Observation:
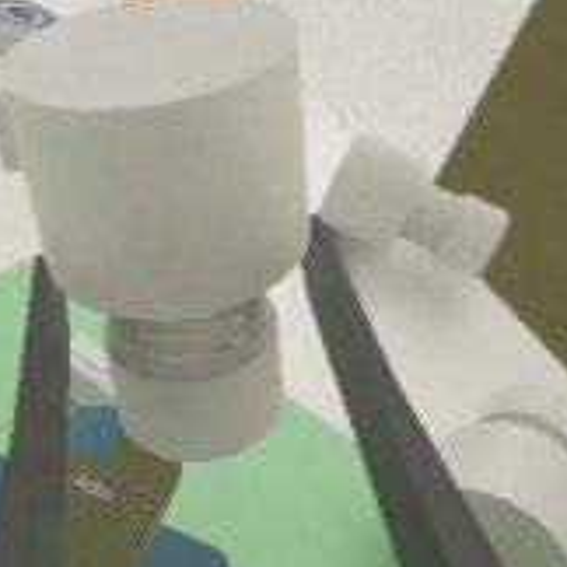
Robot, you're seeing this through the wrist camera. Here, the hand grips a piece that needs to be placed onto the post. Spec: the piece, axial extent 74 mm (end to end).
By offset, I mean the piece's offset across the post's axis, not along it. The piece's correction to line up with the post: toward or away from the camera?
Toward
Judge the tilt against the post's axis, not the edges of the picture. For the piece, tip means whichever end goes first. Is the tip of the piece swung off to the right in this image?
Yes.
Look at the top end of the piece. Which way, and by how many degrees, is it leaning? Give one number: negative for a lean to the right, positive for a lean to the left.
+24°
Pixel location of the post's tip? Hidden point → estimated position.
(120, 452)
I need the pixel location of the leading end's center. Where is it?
(200, 399)
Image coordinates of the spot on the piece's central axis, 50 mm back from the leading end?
(167, 179)
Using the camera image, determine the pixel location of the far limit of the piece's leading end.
(218, 345)
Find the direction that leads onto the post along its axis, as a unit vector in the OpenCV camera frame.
[-0.29, 0.81, 0.50]
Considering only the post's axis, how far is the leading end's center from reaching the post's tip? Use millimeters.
10.9 mm
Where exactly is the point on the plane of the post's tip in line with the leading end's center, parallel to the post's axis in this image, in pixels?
(182, 437)
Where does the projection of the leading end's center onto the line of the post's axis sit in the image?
(136, 413)
